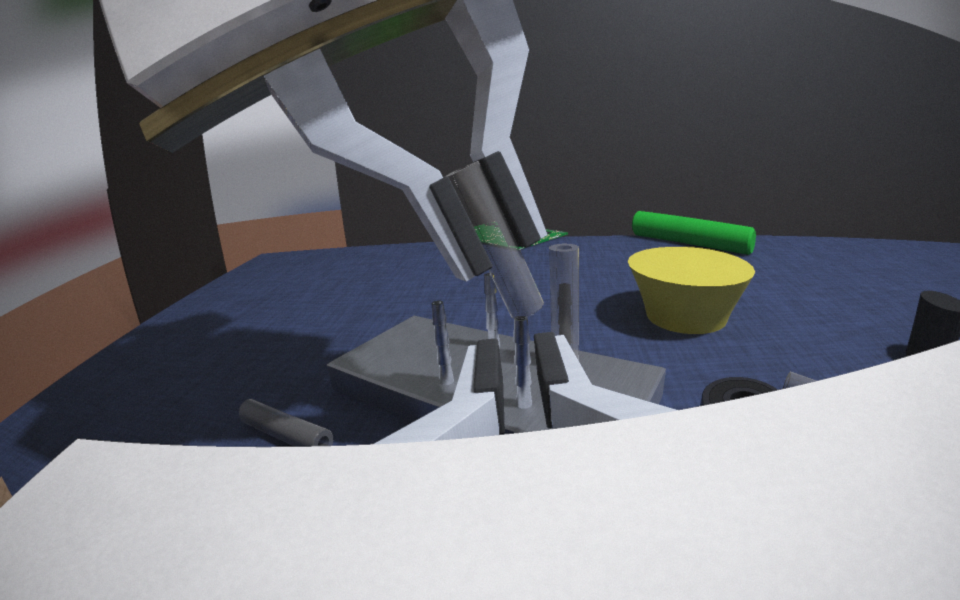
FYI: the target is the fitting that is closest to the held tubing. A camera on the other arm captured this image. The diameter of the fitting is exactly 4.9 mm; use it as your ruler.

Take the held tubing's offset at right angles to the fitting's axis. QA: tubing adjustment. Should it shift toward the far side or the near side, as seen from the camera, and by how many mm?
Far side, 2.1 mm

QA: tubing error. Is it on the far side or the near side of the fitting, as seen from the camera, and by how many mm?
Near side, 2.1 mm

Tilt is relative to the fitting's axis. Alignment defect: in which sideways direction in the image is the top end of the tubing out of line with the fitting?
Left

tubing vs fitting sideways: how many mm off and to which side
2.0 mm, right

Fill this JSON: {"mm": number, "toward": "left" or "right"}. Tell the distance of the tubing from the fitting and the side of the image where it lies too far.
{"mm": 2.0, "toward": "right"}

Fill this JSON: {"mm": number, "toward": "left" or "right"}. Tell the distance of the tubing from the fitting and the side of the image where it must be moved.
{"mm": 2.0, "toward": "left"}
